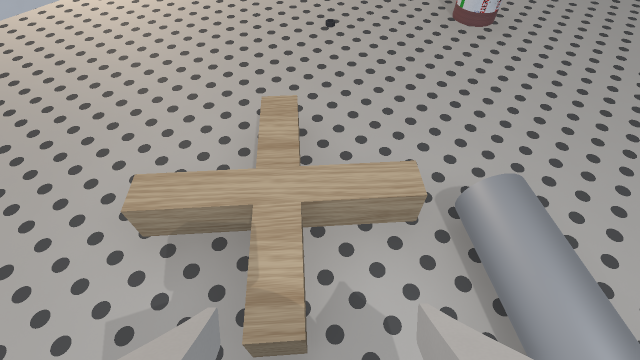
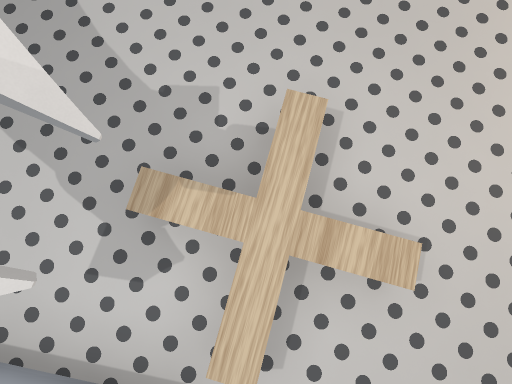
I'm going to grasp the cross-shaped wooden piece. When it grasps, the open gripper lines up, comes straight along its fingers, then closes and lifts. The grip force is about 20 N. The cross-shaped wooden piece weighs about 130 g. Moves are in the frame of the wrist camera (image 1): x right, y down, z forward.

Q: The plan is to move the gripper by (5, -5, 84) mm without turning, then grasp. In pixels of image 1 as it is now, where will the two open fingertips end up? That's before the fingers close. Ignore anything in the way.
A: (274, 249) and (381, 247)

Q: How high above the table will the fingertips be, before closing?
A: 6 mm

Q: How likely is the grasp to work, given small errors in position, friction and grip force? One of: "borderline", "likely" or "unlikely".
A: unlikely

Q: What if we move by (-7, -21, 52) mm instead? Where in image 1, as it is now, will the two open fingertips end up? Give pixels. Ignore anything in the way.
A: (239, 229) and (369, 227)

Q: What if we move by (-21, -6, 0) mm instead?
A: (150, 307) and (348, 303)

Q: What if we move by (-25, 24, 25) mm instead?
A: (175, 359) and (334, 355)

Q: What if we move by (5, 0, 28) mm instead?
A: (255, 293) and (409, 290)

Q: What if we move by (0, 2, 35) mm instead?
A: (245, 292) and (391, 290)
